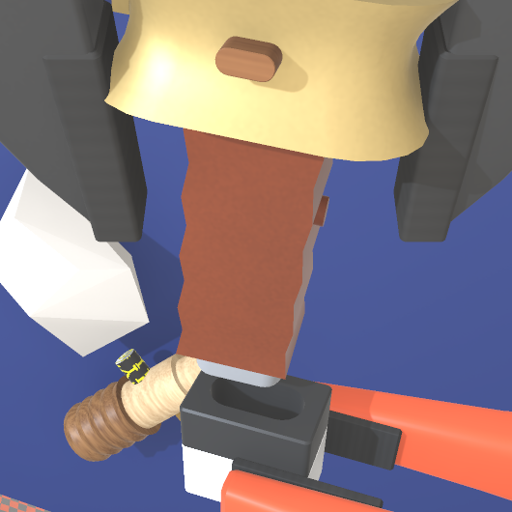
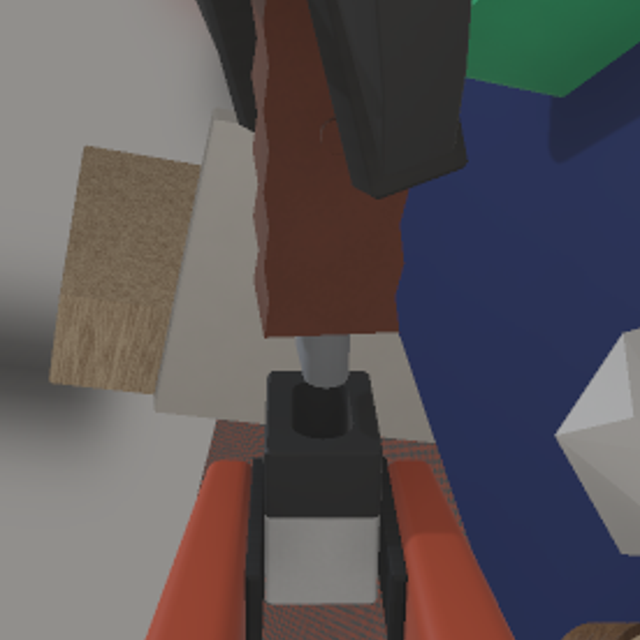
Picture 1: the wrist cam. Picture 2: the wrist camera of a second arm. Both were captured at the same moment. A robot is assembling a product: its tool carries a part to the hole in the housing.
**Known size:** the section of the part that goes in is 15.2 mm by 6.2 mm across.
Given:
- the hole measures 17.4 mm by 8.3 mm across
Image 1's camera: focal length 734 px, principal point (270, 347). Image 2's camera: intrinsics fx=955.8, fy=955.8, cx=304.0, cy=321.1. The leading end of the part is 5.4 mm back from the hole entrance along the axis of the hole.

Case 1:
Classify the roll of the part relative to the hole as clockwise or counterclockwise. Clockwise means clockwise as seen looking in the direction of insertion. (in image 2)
counterclockwise
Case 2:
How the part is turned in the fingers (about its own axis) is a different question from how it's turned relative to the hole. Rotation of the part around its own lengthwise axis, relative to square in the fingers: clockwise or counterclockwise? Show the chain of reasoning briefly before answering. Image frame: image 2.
Across its tip, its midline runs from (300, 362) to (341, 360)
Square in the fingers, that would run from (301, 364) to (340, 358)
So it's rolled about 12° clockwise
=> clockwise
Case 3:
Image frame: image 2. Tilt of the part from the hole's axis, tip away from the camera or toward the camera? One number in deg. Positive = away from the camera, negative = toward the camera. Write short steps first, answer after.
If it were straight, the part would be seen about 65° from end-on
It's seen about 61° from end-on
Its tail end leans 65 - 61 = 4° toward the camera, so its tip points away from the camera
=> 4
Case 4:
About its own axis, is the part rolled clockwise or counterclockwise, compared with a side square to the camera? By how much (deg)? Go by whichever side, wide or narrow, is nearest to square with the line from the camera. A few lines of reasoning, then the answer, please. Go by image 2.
Across its tip, its midline runs from (300, 362) to (341, 360)
Square to the camera, that would run from (299, 360) to (342, 361)
So it's rolled about 9° counterclockwise
=> 9° counterclockwise
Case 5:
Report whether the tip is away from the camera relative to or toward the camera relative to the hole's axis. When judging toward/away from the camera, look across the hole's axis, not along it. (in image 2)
away
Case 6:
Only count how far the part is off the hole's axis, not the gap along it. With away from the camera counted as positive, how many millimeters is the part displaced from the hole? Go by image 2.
3.5 mm
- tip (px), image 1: (239, 369)
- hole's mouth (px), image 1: (257, 396)
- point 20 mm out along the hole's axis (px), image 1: (260, 308)
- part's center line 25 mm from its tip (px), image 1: (252, 252)
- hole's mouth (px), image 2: (320, 407)
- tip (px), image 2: (321, 361)
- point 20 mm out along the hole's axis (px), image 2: (322, 270)
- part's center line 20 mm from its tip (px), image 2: (324, 226)
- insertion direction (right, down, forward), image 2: [-0.01, 0.92, 0.38]
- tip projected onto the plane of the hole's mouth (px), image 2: (320, 396)
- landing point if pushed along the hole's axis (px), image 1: (238, 391)
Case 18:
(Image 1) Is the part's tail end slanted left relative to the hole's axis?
no
